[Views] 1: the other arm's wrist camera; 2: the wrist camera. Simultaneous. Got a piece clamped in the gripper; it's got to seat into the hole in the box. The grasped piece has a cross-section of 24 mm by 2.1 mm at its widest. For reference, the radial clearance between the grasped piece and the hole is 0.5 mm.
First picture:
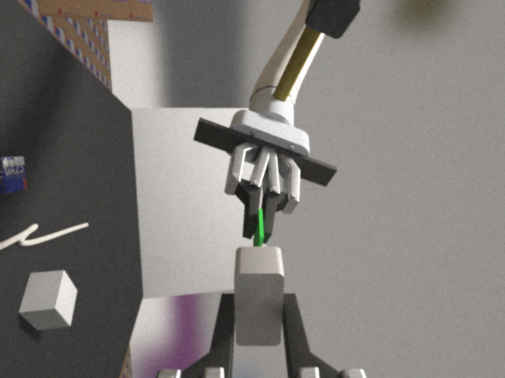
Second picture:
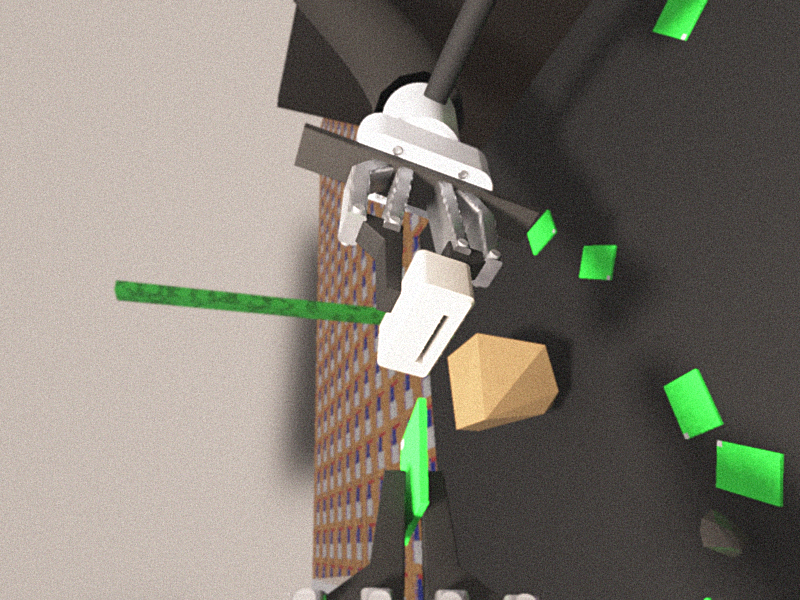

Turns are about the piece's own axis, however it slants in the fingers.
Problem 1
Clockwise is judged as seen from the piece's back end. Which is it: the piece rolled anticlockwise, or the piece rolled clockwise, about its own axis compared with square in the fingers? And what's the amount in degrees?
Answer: clockwise, 12°
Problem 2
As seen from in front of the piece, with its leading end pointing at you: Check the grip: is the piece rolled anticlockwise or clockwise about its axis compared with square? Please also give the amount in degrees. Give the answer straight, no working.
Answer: anticlockwise, 12°
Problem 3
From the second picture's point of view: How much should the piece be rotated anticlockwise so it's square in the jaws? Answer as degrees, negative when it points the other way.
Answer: 12
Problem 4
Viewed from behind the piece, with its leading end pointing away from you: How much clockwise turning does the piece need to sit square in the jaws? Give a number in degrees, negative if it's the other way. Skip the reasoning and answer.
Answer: -12
